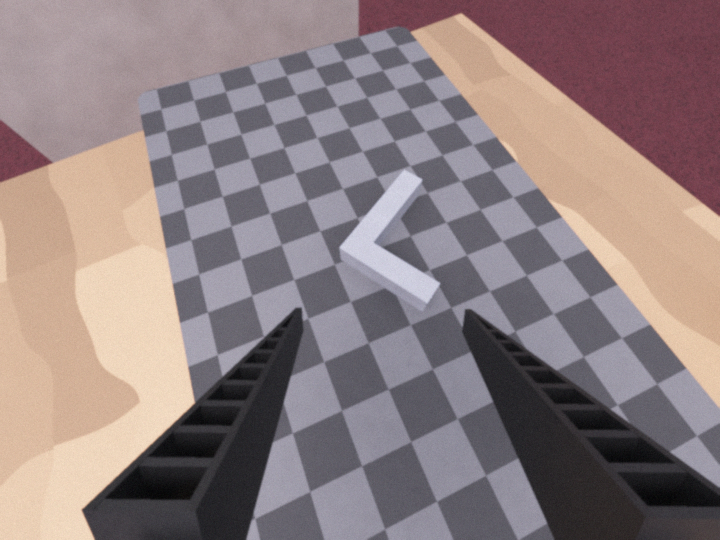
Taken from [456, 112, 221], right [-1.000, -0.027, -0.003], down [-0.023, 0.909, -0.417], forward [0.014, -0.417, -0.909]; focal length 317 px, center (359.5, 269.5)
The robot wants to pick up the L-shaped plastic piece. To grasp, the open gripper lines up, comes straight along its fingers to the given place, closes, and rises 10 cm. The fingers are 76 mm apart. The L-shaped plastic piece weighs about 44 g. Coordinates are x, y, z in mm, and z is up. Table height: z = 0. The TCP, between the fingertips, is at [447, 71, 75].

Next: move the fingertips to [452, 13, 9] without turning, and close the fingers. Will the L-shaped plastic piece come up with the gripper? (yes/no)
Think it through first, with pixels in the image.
Open fingertips: [318, 267] and [421, 268]
Their height above the table: 9 mm
Way in: a finger hits the L-shaped plastic piece at [426, 287].
Answer: no
